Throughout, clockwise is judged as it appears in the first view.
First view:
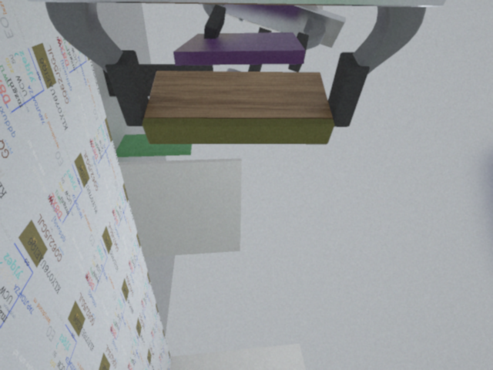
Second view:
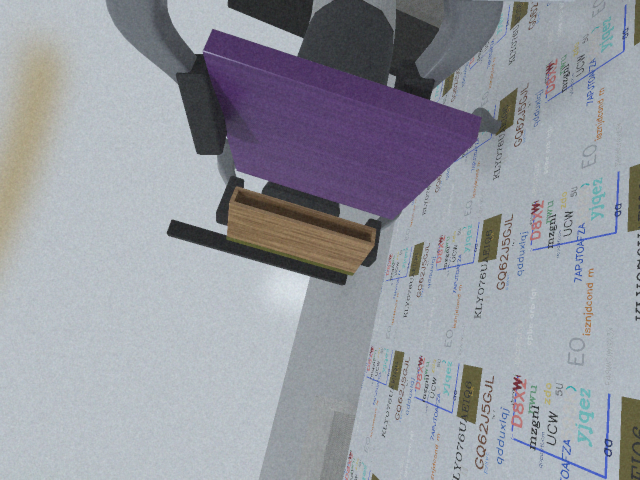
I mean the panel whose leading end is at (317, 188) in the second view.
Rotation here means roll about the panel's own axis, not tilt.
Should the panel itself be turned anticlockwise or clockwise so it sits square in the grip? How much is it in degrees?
clockwise, 17°
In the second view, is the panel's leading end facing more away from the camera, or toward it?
away
